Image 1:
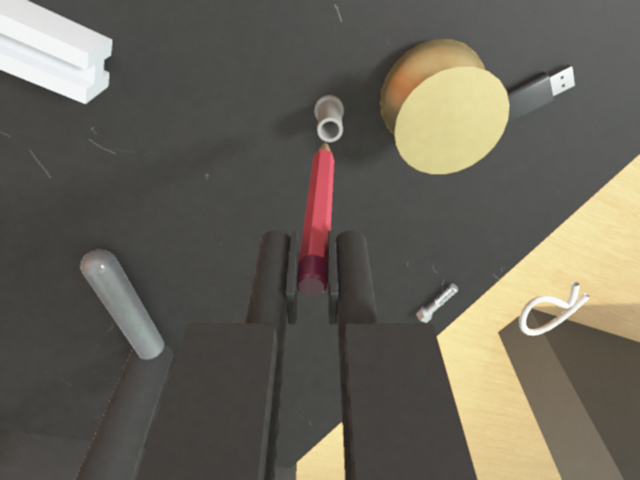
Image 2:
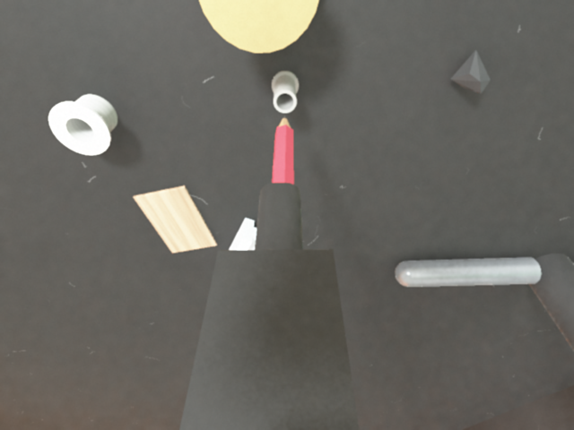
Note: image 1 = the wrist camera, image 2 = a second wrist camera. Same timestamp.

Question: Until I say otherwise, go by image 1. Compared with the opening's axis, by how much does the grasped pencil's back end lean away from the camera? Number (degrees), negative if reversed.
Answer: -1
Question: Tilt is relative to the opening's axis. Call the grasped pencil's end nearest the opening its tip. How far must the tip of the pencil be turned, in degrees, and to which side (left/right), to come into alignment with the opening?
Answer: 3 degrees, left
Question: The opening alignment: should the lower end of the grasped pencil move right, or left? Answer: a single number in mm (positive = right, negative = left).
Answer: 2.7
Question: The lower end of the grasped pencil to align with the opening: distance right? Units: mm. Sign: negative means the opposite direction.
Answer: 2.7
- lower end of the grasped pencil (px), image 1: (325, 142)
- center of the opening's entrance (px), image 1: (330, 130)
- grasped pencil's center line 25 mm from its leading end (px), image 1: (323, 165)
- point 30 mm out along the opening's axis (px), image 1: (331, 156)
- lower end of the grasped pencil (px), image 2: (284, 116)
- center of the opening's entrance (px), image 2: (285, 101)
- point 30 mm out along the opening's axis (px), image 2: (284, 124)
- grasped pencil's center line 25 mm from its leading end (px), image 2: (284, 140)
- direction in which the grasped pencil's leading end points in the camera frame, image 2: [0.01, -0.71, 0.71]
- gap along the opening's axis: 15.0 mm
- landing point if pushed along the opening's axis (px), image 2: (284, 106)
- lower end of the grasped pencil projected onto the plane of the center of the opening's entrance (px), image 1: (325, 130)
